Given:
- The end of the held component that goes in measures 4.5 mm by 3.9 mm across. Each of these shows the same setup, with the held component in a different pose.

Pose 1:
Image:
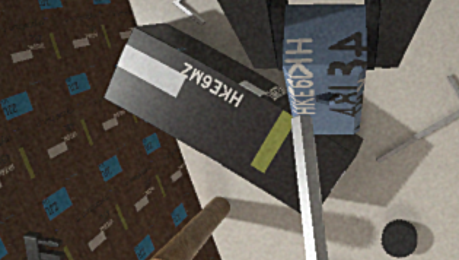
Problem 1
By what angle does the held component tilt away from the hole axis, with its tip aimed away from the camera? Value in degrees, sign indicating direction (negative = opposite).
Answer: -5.8
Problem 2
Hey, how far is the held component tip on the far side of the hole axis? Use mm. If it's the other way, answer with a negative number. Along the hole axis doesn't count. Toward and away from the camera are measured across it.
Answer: +0.4

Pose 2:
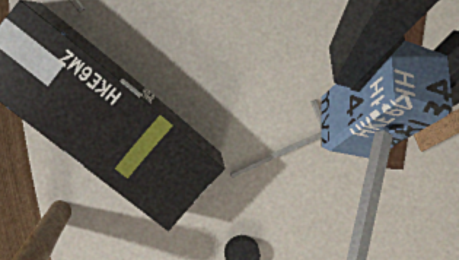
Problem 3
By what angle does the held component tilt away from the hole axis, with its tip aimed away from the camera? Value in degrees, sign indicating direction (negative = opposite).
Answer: +3.9
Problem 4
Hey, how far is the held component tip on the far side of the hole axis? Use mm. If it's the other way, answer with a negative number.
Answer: -3.3

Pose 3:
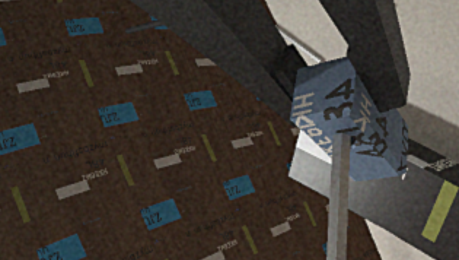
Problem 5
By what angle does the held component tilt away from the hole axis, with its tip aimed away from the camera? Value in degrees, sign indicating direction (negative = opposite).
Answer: -0.4
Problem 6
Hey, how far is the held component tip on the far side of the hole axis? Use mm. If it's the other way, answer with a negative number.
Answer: -2.8

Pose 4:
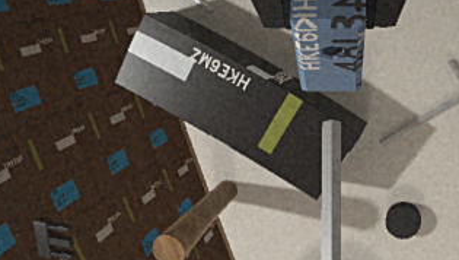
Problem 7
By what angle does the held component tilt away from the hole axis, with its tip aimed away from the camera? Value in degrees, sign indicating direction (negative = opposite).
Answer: 0.0
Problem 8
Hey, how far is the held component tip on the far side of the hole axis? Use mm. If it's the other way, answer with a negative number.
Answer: 0.0
